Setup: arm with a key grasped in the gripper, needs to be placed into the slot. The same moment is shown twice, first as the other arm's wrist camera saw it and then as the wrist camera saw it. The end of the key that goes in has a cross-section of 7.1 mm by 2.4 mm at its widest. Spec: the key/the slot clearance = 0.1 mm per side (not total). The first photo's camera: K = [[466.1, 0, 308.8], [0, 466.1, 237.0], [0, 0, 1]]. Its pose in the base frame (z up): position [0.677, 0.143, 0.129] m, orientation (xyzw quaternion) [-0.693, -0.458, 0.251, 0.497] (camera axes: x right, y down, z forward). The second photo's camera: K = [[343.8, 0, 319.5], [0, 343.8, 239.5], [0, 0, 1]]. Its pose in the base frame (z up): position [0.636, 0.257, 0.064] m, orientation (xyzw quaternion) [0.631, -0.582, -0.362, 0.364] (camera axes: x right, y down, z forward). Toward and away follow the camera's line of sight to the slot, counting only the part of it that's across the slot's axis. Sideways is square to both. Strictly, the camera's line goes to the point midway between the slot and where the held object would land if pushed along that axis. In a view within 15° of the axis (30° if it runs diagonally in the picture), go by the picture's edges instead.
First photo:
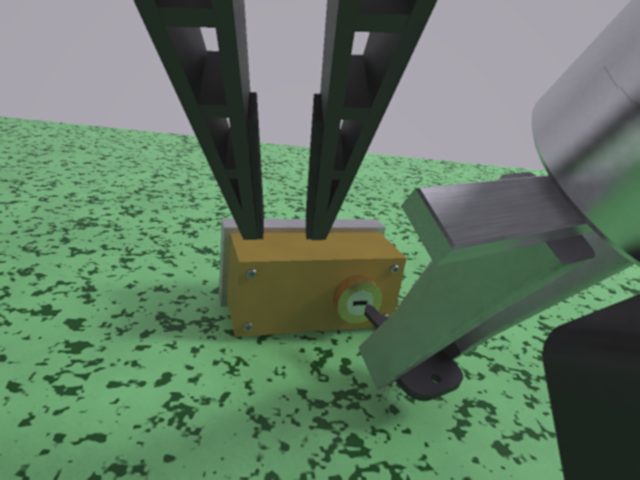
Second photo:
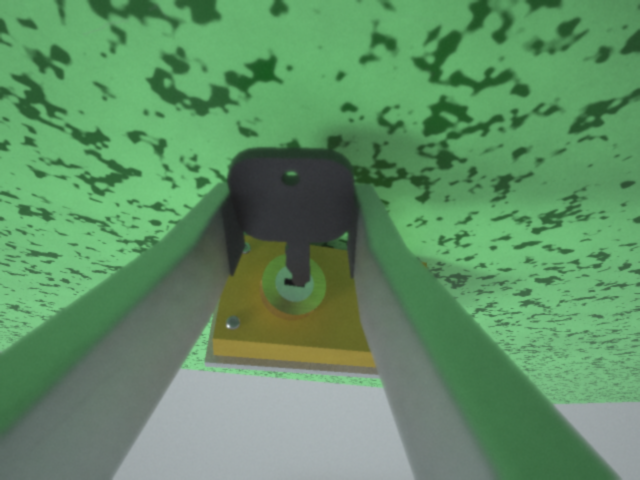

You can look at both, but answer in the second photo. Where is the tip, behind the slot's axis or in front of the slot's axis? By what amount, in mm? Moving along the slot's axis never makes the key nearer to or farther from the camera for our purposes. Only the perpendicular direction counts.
In front, 2.4 mm
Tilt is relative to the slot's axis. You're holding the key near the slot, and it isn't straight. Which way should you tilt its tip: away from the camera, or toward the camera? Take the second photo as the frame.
away
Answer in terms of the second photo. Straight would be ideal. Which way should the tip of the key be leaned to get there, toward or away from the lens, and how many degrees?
Away from the lens, 3°
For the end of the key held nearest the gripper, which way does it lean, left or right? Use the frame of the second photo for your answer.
left
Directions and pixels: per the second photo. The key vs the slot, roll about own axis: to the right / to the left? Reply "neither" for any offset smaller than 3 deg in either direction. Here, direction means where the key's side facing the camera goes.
neither
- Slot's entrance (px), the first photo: (360, 303)
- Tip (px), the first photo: (367, 306)
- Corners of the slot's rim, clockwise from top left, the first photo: (353, 300), (367, 300), (366, 305), (352, 305)
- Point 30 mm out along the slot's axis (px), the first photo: (387, 341)
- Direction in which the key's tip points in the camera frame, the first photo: [-0.48, -0.52, 0.70]
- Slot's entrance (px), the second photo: (294, 282)
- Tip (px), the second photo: (299, 282)
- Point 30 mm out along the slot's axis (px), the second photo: (316, 243)
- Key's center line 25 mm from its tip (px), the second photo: (295, 232)
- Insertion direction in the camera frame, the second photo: [-0.26, 0.45, 0.86]
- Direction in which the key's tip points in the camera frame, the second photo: [-0.01, 0.61, 0.79]
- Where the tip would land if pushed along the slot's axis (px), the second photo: (294, 290)
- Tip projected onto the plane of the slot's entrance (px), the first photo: (360, 298)
